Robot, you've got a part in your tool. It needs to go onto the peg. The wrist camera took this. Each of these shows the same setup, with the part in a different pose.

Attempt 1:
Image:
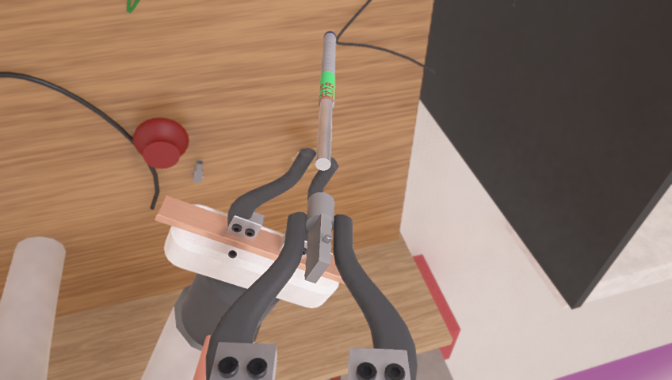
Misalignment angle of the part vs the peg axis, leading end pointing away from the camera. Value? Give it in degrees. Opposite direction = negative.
0

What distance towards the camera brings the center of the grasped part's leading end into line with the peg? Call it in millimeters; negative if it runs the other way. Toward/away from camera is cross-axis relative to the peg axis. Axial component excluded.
0.0

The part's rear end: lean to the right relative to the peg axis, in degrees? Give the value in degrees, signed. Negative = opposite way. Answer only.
0

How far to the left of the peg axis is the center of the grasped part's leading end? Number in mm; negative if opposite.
0.0

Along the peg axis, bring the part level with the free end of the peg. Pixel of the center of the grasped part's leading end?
(323, 164)

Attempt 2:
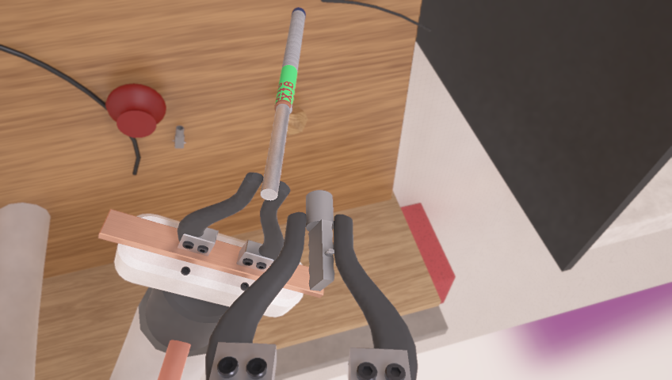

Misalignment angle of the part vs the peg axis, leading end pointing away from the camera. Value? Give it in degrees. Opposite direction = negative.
-10

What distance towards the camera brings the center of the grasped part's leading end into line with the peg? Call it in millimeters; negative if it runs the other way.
-3.4

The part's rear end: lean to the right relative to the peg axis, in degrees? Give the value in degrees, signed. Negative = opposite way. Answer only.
5

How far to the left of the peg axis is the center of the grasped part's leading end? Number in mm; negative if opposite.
-21.1

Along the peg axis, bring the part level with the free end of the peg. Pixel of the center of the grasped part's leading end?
(319, 194)

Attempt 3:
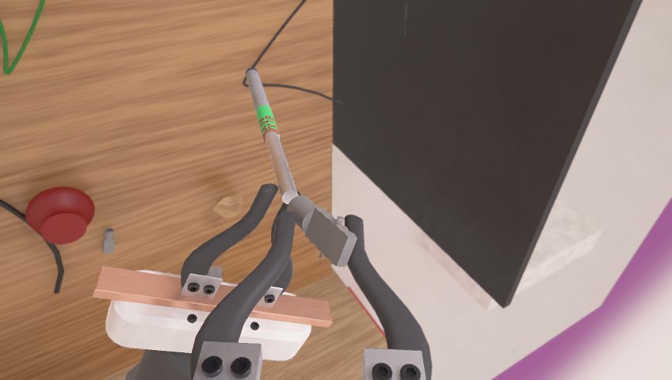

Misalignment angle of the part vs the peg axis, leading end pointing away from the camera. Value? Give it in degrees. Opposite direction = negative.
3

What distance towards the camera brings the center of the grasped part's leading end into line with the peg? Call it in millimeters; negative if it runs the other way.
0.7

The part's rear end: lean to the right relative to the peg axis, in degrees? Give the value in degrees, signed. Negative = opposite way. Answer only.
17

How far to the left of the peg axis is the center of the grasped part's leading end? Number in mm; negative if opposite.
-2.1

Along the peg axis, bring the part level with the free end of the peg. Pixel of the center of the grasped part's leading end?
(295, 197)

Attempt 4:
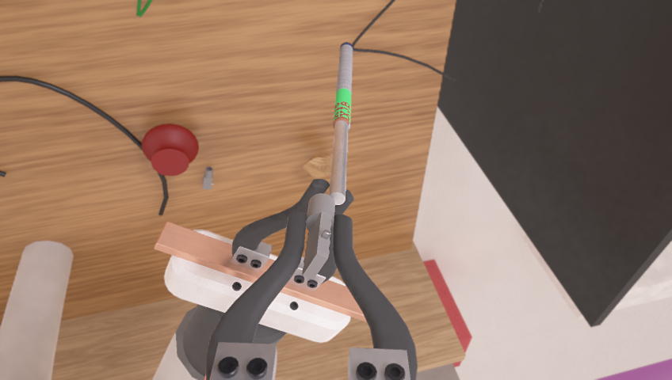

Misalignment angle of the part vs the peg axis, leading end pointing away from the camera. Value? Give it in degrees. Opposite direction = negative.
6

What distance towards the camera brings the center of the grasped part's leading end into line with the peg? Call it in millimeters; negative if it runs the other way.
2.0

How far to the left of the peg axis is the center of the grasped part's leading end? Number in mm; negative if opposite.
6.2

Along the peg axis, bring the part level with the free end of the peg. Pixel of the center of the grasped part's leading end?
(322, 201)

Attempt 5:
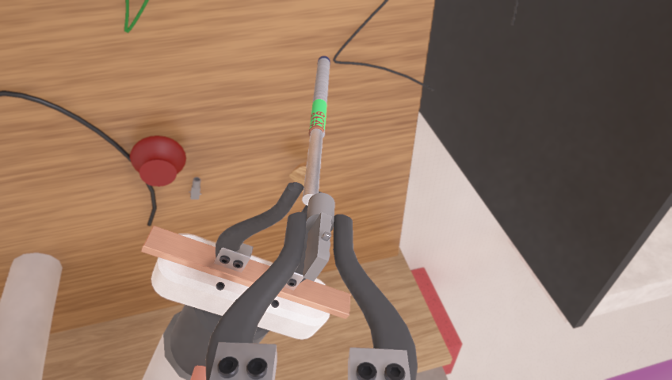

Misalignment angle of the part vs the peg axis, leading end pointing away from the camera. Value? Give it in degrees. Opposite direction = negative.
2

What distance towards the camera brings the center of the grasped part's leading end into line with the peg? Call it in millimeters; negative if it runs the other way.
-10.3

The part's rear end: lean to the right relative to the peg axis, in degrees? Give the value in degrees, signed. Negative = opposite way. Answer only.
-1

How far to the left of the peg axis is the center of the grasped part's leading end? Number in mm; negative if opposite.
-5.3

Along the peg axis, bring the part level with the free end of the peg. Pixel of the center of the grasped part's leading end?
(323, 183)

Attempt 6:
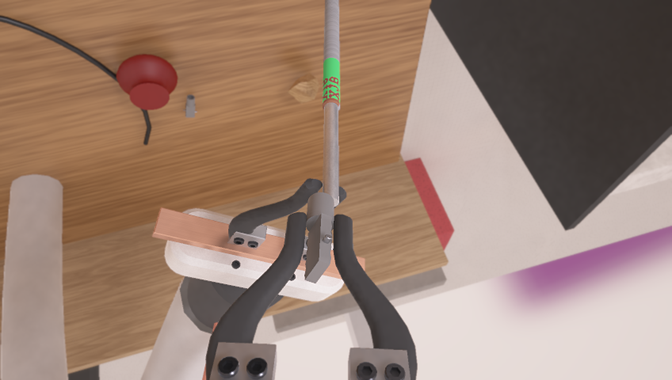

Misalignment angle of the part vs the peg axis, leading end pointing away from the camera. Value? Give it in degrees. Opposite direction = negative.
14

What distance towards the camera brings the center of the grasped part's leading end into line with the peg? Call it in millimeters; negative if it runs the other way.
-2.9

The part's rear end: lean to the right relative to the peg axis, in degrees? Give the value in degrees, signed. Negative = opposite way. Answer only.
-1

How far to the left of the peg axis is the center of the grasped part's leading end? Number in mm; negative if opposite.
4.1

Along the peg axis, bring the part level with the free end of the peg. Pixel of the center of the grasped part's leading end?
(321, 198)

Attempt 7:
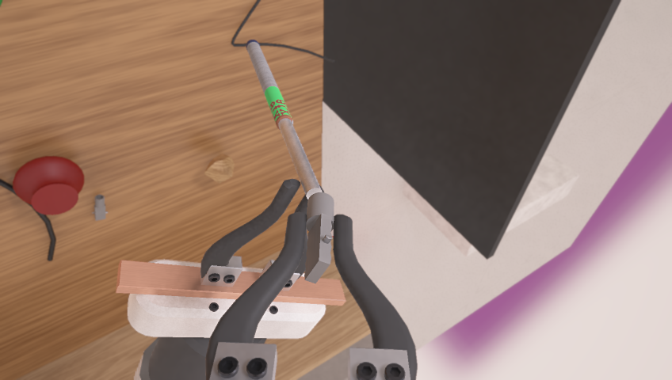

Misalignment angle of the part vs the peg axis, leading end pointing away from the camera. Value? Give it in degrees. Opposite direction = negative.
7

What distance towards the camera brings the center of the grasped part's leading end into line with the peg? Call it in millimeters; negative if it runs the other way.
-0.5

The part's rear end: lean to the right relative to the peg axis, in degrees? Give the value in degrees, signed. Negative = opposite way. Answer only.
-17

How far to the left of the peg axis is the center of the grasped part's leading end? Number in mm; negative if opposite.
-1.4

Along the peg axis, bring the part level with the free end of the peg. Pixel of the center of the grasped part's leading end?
(316, 192)

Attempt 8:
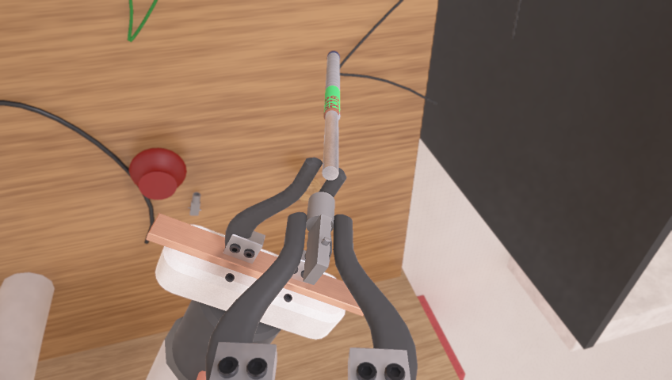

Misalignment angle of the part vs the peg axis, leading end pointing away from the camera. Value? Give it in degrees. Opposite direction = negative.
-8

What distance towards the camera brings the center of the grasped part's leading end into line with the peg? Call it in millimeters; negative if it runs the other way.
7.5

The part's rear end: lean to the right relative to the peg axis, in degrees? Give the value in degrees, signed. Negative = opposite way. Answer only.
-1

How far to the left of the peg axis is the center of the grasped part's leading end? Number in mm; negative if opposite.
3.3

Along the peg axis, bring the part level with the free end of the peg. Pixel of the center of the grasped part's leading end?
(322, 187)
